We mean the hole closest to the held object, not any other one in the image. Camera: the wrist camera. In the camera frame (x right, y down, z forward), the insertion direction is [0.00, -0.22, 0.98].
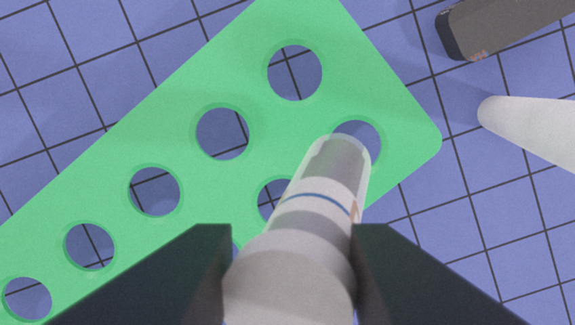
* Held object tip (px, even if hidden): (338, 162)
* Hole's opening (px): (355, 147)
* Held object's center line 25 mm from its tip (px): (324, 200)
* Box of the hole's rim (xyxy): [327, 120, 382, 174]
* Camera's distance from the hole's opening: 17.2 cm
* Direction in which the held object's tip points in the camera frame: [0.21, -0.37, 0.91]
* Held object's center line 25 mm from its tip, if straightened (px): (347, 185)
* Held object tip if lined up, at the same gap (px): (368, 167)
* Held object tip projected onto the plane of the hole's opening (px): (331, 143)

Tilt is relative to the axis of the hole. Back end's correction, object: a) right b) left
a

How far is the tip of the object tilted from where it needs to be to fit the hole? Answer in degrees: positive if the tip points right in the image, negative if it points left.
+12°

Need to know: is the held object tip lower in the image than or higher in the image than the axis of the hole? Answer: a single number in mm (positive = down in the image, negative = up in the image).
-1.4

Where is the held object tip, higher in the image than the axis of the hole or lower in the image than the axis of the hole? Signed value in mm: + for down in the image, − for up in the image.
-1.4

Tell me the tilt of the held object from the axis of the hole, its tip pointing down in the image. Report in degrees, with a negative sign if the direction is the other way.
-9
